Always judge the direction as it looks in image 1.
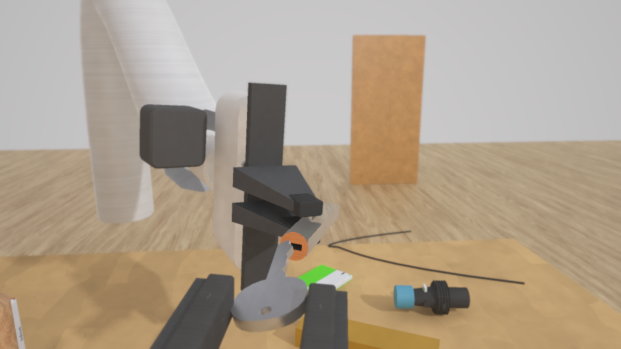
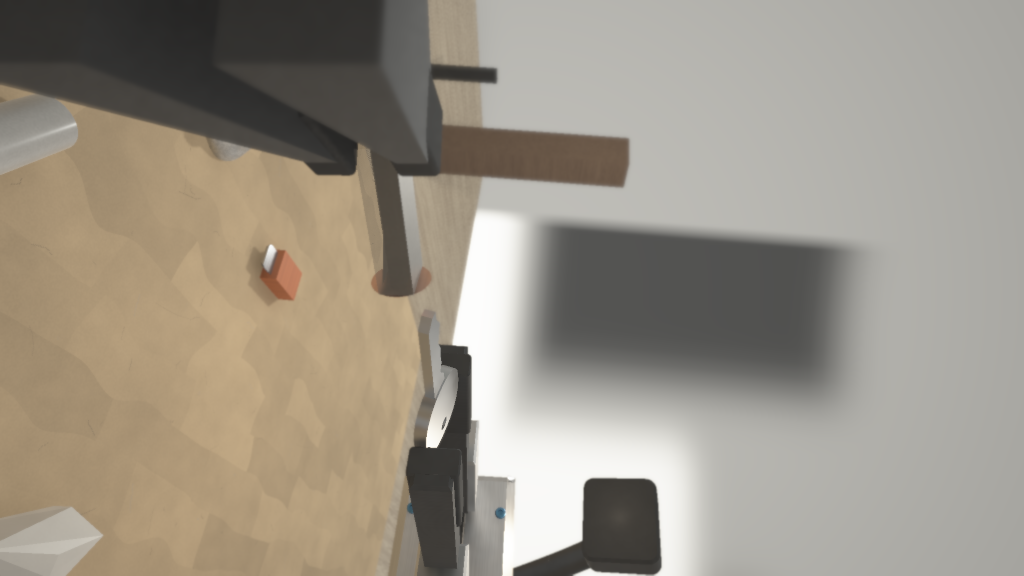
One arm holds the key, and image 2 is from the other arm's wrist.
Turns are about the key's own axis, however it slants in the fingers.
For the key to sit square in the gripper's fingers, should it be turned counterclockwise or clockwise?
Clockwise
